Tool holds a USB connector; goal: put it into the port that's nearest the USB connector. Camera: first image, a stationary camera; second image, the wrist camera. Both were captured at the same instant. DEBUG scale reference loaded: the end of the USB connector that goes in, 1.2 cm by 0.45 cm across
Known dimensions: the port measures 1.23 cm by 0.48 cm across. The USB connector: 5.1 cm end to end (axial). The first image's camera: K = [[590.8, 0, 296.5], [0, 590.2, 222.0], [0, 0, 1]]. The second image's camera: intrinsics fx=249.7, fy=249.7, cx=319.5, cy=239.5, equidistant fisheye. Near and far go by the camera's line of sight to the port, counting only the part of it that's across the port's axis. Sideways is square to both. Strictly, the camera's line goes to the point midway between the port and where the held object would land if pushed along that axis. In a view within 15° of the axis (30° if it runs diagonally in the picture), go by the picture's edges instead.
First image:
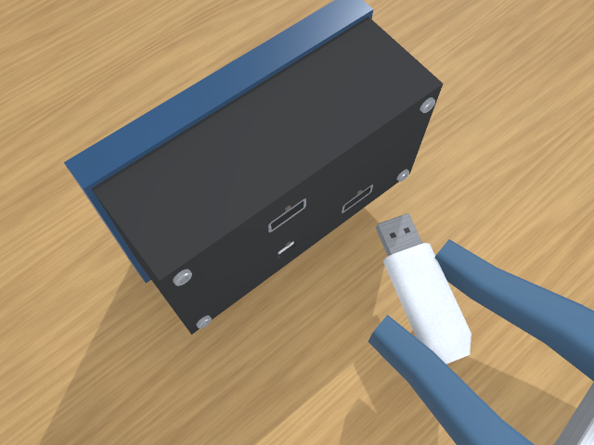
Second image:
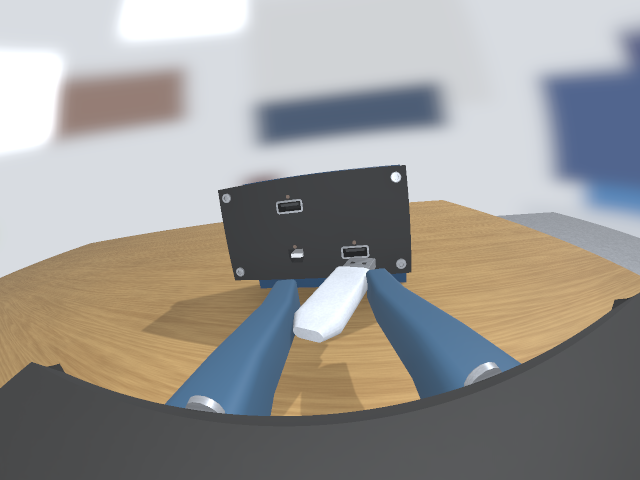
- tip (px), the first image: (391, 220)
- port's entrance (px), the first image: (357, 198)
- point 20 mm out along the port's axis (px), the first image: (396, 239)
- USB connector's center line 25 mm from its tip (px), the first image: (421, 286)
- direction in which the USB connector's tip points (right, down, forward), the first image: [-0.35, -0.89, 0.29]
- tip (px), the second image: (363, 262)
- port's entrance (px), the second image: (355, 252)
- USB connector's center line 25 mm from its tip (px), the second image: (341, 290)
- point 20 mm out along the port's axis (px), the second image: (352, 265)
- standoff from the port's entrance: 13 mm
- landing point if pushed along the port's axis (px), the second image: (363, 253)
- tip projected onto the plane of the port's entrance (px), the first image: (366, 193)

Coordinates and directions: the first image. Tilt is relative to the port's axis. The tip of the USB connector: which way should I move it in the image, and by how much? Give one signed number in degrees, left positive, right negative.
18.8°

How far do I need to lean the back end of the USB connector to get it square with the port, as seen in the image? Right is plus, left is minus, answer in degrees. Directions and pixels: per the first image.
18.8°

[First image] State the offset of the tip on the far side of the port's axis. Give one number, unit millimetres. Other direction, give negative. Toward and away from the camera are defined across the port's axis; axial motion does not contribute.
3

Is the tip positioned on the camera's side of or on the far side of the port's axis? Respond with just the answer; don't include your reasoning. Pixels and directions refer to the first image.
far side

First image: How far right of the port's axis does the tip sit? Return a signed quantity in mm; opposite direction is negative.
4

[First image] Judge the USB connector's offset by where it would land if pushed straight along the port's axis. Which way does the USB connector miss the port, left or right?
right

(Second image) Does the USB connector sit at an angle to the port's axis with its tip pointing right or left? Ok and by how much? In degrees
16.1 degrees right

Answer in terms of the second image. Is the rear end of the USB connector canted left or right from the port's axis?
left
